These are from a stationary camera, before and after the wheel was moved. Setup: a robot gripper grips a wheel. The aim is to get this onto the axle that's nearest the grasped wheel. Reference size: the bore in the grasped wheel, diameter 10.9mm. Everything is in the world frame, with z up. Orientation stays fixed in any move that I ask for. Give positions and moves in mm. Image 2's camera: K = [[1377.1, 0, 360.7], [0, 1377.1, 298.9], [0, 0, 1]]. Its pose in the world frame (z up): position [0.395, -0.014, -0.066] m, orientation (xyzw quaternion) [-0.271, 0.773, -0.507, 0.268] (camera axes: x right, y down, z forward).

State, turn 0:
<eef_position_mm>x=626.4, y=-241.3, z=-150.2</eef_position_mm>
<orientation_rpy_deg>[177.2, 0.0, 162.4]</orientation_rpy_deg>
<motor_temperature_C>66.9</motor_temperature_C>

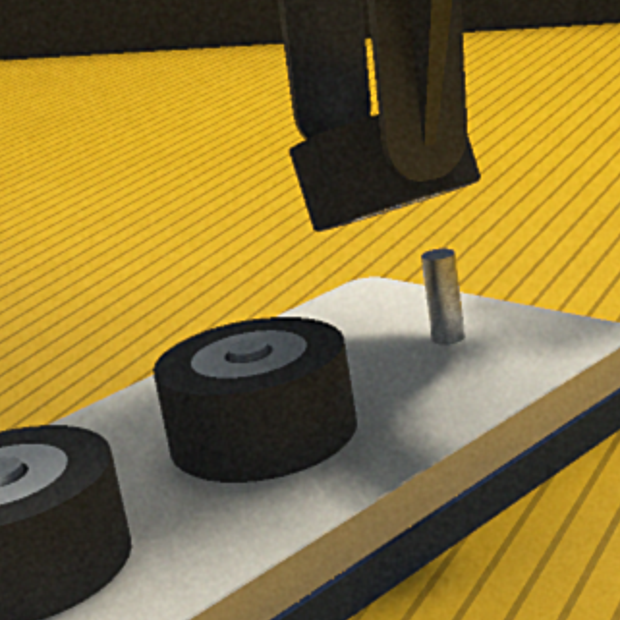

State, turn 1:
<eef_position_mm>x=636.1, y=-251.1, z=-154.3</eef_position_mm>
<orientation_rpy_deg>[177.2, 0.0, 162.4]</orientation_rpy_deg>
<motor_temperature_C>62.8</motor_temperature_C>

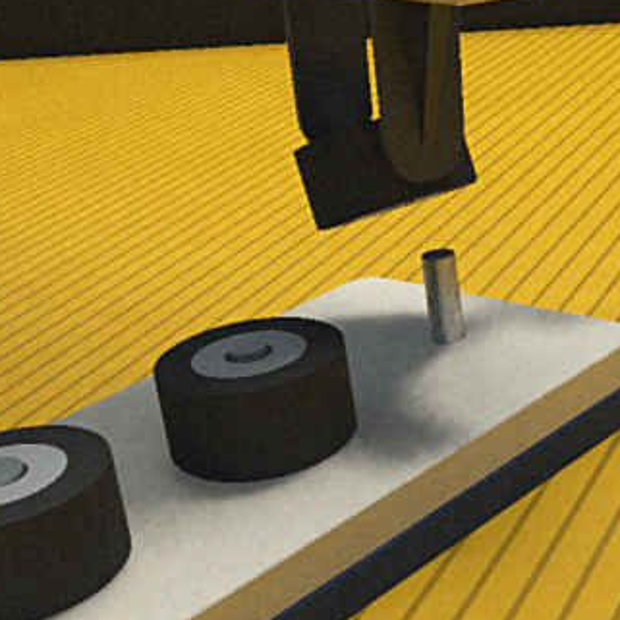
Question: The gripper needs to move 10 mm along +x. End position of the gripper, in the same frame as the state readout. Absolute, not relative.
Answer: x=646.1, y=-251.1, z=-154.3
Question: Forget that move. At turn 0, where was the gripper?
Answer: x=626.4, y=-241.3, z=-150.2
